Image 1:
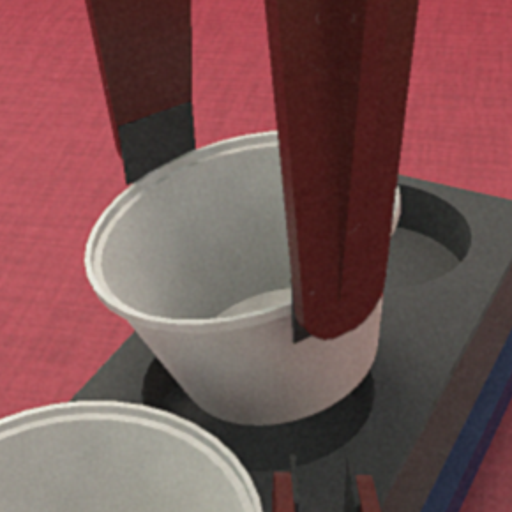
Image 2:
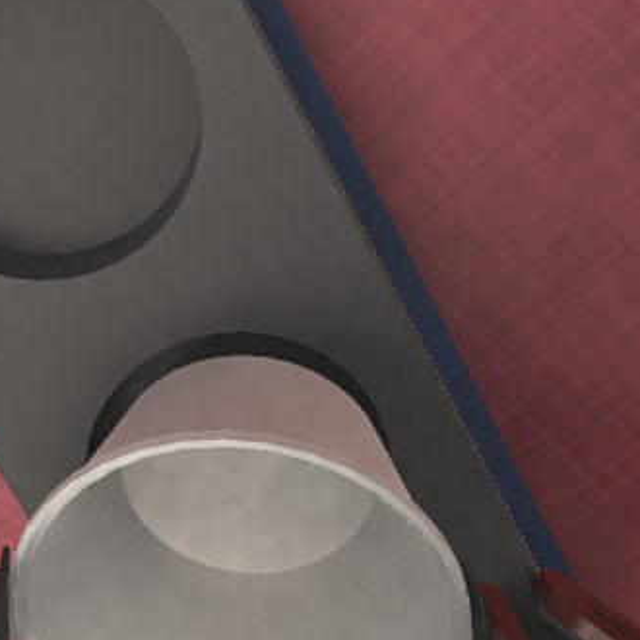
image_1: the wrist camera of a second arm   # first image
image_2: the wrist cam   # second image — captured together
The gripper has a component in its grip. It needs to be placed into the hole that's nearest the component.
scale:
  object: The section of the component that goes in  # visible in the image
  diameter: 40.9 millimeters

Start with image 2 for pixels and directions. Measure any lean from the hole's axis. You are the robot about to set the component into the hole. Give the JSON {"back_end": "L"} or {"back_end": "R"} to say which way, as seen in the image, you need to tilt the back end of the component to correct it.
{"back_end": "R"}
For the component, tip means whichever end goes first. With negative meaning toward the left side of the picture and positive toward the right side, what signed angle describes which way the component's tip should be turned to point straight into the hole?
-7.3°
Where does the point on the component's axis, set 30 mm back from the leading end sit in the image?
(235,605)
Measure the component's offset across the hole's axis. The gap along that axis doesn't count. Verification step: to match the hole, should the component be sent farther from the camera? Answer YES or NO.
YES
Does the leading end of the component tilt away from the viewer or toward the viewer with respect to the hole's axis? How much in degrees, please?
Toward, 10.1°
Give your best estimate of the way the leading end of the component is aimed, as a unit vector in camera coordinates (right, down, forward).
[0.15, -0.48, 0.87]
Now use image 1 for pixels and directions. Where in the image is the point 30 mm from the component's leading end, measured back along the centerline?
(243,236)
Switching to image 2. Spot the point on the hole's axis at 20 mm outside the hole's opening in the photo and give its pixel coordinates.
(244,537)
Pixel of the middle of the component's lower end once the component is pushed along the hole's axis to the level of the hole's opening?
(245,448)
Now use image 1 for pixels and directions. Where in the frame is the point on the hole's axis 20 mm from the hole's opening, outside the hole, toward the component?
(255,309)
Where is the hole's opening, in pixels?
(257,385)
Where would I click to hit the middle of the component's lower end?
(278,352)
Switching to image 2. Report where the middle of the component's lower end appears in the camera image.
(247,469)
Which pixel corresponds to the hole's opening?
(237,475)
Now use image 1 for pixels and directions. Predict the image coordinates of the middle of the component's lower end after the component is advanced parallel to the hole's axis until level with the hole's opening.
(279,379)
